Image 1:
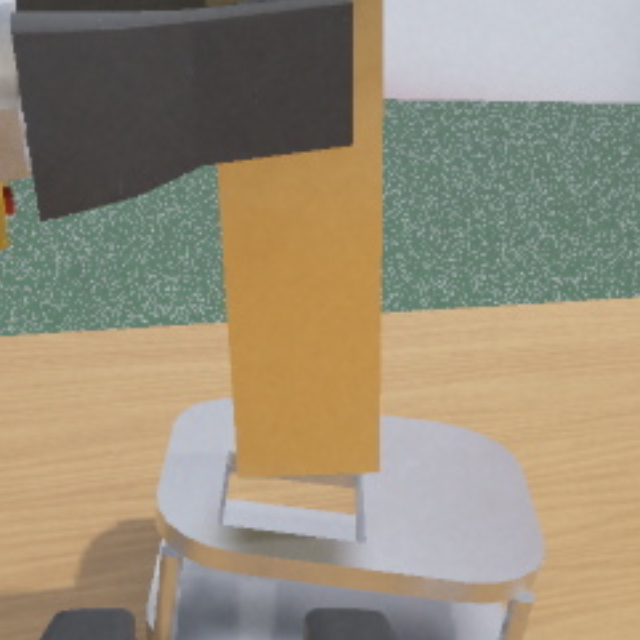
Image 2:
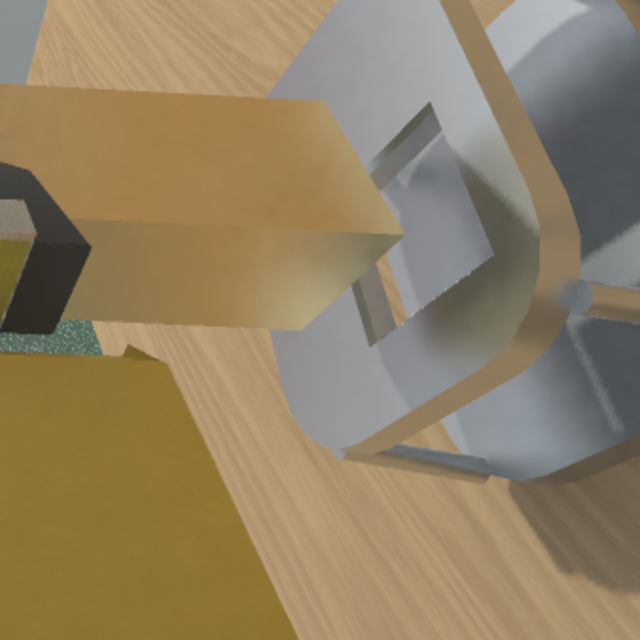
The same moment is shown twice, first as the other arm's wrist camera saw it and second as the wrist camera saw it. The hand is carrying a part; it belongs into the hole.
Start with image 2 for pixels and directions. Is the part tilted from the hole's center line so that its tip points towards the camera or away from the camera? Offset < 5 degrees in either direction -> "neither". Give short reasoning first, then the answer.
If it were straight, the part would be seen about 62° from end-on
It's seen about 54° from end-on
Its rear end leans 62 - 54 = 8° towards the camera, so its tip points away from the camera
Answer: Away
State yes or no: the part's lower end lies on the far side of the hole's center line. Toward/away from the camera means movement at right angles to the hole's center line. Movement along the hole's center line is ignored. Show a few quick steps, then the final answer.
Image 2: tip at (317, 217), hole at (399, 226)
Image 1: tip at (305, 442), hole at (293, 494)
Let g be the gap along the axis, d the offset away from image 2's camera, and s the offset downward in image 2
s ≈ 0.5 mm
In image 2 it looks 11.8 mm out along the axis: 0.85 g + 0.53 d = 11.8
In image 1 it looks 0.9 mm across the axis (right is positive): 0.59 d - 0.8 s = 0.9
Solving: g = 12.5 mm, d = 2.2 mm
Answer: Yes
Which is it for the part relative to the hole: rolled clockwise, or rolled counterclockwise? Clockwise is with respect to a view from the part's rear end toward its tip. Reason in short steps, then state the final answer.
Across its tip, its midline runs from (286, 159) to (352, 282)
Matched to the hole, that would run from (288, 156) to (349, 284)
So it's rolled about 3° counterclockwise
Answer: Counterclockwise
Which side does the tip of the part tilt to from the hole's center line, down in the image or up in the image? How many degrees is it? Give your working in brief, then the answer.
Tip at (317, 217)
30 mm back along its center line: (154, 209)
If it were straight, that would be at (146, 191)
The difference has a component of 15.6 px down in the image
At about 5.49 px/mm, that's 15.6 / 5.49 = 2.8 mm
Its rear end leans asin(2.8 / 30) = 5° that way, so its tip points up in the image
Answer: Up, 5 degrees
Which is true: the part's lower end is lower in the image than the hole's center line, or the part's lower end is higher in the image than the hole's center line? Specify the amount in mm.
Lower, 0.5 mm
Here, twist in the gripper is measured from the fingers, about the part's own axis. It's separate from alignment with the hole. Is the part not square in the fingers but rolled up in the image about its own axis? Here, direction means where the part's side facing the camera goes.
No
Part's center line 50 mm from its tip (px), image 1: (299, 224)
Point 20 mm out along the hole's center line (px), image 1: (305, 415)
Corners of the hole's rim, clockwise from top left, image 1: (232, 453), (357, 469), (361, 539), (222, 521)
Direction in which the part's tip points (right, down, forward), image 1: [0.06, 0.85, 0.52]
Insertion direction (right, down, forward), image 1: [-0.10, 0.87, 0.49]
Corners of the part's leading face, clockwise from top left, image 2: (328, 108), (404, 234), (306, 324), (249, 204)
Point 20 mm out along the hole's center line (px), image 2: (280, 209)
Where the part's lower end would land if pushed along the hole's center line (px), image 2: (390, 228)
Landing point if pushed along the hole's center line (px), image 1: (298, 490)
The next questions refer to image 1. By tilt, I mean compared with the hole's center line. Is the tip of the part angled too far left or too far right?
Too far right
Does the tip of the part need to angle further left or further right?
Further left
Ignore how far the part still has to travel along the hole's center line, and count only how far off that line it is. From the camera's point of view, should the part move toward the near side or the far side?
Toward the near side.
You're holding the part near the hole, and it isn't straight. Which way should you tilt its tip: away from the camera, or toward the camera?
toward
